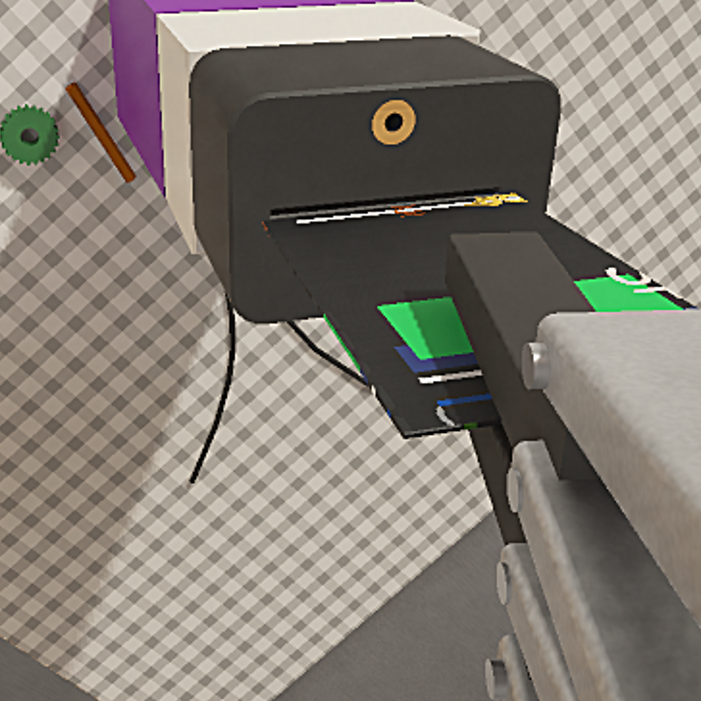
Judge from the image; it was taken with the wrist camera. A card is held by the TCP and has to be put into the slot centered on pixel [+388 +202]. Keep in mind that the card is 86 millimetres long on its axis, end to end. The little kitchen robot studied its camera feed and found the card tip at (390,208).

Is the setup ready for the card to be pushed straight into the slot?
No. Tilt the card's rear end 3° right and 5° down in the image, pivoting on its tip. Shift the card 0.6 cm right and 0.5 cm down in the image. Then push it straight in.
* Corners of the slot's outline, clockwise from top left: (275,210), (496,188), (495,194), (275,216)
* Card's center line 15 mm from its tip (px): (415,231)
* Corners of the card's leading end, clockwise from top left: (268,220), (507,194), (507,198), (268,224)
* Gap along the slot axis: 1.7 cm
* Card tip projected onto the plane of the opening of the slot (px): (362,181)
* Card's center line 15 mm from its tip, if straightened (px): (419,236)
